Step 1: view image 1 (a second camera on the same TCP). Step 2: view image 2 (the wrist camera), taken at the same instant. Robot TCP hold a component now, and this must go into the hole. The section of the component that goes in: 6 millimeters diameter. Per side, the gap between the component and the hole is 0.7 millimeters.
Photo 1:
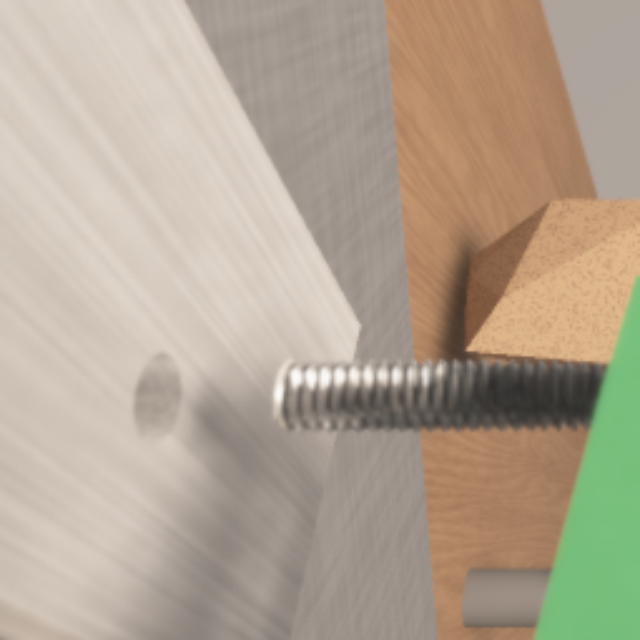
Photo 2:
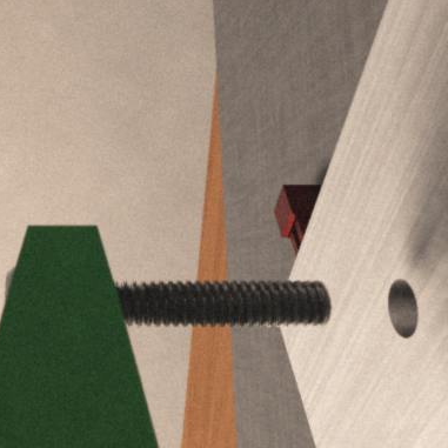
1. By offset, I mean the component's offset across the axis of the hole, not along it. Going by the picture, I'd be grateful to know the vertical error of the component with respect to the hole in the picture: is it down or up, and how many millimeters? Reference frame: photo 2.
Up, 1 mm

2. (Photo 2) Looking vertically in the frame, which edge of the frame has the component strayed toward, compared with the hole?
The top edge
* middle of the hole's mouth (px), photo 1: (158, 399)
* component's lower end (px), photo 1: (286, 395)
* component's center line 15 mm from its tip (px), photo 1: (468, 395)
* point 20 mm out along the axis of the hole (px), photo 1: (403, 399)
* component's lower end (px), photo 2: (322, 303)
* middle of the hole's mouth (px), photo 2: (402, 308)
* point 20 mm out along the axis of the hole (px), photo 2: (246, 309)
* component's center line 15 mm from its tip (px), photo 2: (205, 303)
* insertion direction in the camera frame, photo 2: [1.00, 0.00, 0.01]
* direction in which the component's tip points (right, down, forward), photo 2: [1.00, 0.00, 0.01]
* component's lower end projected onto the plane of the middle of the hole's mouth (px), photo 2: (402, 303)
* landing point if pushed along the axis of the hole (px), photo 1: (162, 395)
